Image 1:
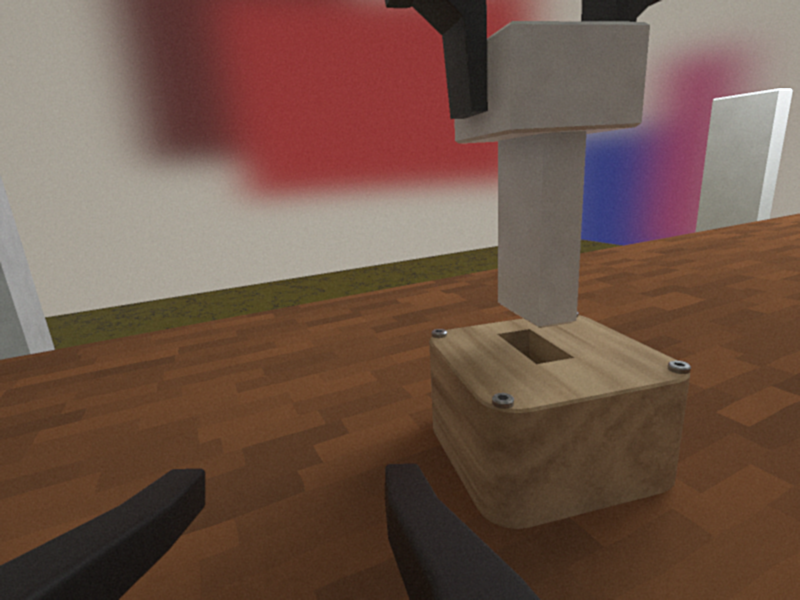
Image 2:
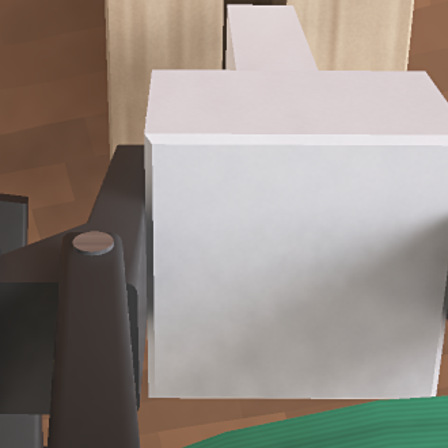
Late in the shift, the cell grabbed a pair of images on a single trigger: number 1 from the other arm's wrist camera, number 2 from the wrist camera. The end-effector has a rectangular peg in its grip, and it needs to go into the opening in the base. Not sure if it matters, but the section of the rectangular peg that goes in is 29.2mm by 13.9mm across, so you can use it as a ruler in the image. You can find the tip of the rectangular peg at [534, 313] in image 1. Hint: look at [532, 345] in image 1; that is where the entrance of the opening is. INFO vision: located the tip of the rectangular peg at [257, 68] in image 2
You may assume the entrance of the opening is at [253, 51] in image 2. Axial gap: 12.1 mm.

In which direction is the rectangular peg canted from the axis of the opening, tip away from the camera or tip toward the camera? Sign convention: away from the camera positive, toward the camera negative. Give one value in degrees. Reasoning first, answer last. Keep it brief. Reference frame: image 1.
If it were straight, the rectangular peg would be seen about 71° from end-on
It's seen about 71° from end-on
Its back end leans 71 - 71 = 0°
Answer: 0
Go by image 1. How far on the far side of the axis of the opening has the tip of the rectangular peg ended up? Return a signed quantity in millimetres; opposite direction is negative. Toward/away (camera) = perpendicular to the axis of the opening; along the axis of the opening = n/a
-0.1
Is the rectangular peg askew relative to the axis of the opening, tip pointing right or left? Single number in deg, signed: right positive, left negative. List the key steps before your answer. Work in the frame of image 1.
Tip at [534, 313]
50 mm back along its center line: [537, 167]
If it were straight, that would be at [538, 167]
The difference has a component of 0.5 px left
At about 3.23 px/mm, that's 0.5 / 3.23 = 0.2 mm
Its back end leans asin(0.2 / 50) = 0° that way
Answer: 0
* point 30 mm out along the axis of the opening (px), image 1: [534, 264]
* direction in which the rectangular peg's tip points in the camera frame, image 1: [0.06, 0.96, 0.28]
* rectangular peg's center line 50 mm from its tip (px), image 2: [276, 164]
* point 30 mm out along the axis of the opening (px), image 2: [262, 97]
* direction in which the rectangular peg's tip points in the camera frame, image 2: [0.00, -0.39, 0.92]
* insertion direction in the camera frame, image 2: [0.00, -0.39, 0.92]
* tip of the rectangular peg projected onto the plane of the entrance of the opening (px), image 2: [253, 51]
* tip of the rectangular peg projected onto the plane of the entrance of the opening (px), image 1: [533, 345]
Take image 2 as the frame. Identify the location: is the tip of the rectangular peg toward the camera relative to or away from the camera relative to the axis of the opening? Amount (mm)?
away, 0.1 mm
